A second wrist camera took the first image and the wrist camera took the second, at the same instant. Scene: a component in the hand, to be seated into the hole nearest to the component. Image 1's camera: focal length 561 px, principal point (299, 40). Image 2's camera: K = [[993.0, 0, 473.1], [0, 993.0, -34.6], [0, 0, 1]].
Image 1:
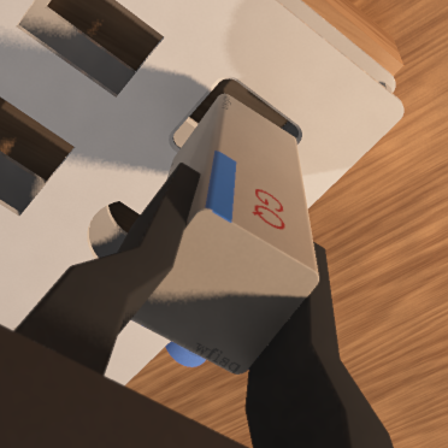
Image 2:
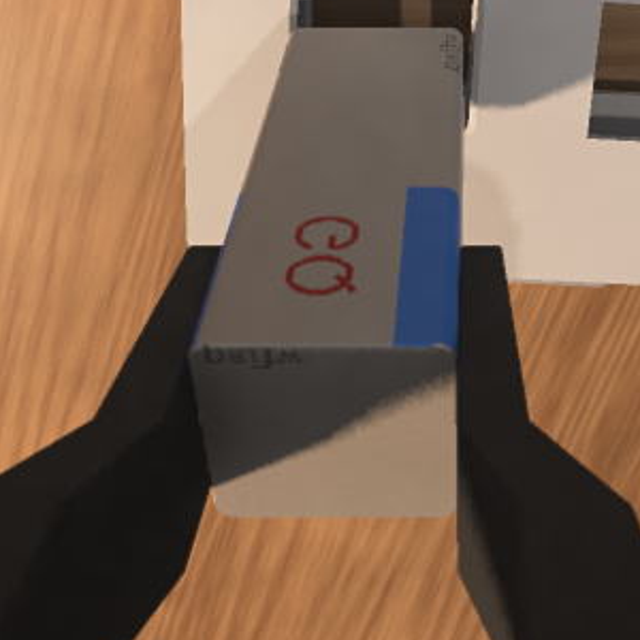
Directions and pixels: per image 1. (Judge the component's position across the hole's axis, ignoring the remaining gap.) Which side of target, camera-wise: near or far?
Near.

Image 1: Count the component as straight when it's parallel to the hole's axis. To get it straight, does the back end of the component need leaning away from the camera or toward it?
Away from the camera

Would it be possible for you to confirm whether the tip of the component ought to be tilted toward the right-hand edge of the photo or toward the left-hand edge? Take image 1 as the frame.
It ought to be tilted toward the right-hand edge.

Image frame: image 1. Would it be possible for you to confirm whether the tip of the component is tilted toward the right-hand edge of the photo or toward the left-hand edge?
It is tilted toward the left-hand edge.

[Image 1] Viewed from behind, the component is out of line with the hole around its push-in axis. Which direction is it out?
Counterclockwise

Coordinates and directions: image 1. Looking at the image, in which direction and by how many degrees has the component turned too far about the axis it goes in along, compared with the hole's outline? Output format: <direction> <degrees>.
counterclockwise 4

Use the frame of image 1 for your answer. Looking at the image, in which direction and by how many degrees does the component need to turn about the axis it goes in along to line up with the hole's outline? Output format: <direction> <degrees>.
clockwise 4

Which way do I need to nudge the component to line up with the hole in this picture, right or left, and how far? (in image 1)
Left, 1.1 mm

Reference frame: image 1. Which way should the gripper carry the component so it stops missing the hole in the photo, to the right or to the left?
It should carry it to the left.
